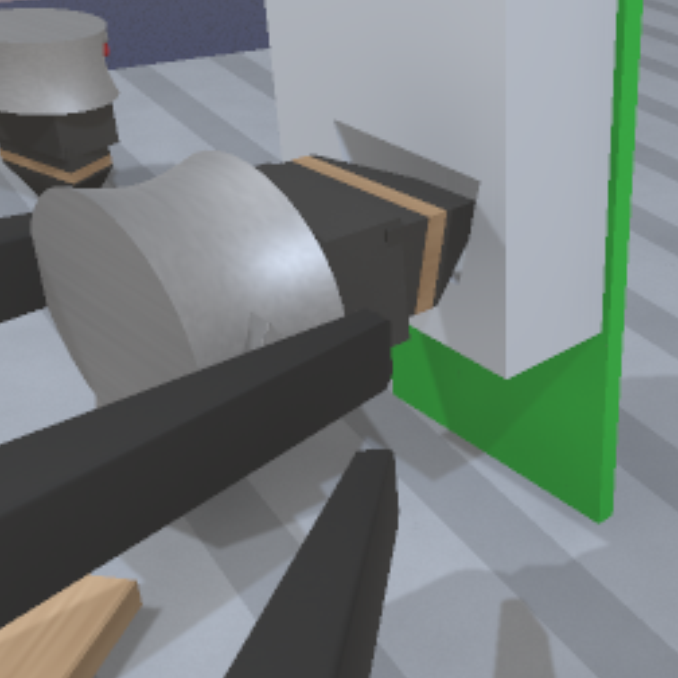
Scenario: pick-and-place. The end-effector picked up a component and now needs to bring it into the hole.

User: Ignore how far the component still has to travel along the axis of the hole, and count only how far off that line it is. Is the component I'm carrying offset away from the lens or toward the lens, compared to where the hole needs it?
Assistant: It's offset toward the lens.

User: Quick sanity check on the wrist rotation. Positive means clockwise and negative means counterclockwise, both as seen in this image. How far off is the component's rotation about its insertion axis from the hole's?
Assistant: -2°

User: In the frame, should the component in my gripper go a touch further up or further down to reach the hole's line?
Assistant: up
